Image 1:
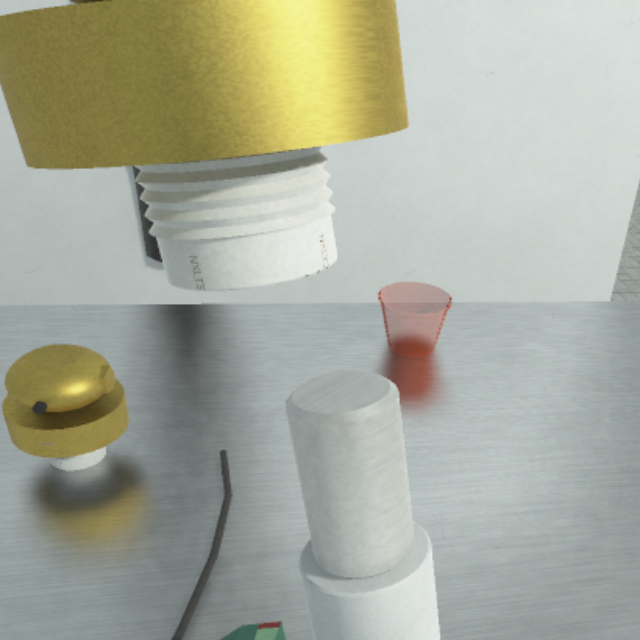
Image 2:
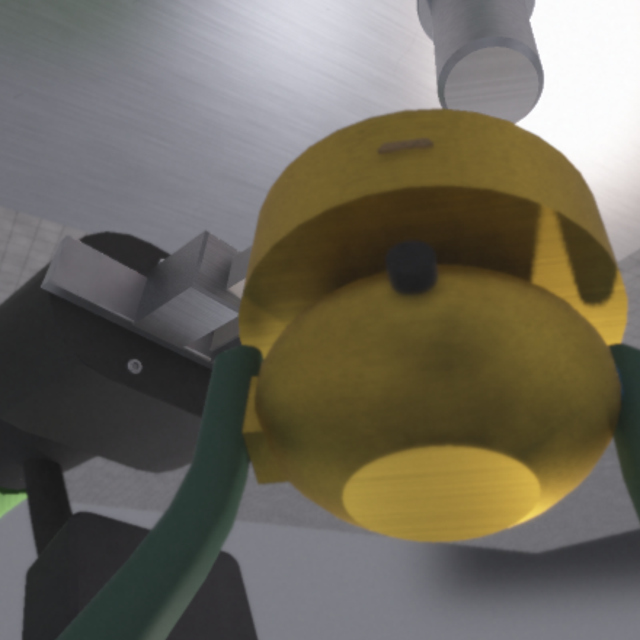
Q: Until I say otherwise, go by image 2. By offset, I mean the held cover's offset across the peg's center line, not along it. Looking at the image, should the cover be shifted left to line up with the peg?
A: No
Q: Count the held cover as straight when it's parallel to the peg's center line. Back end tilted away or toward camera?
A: toward
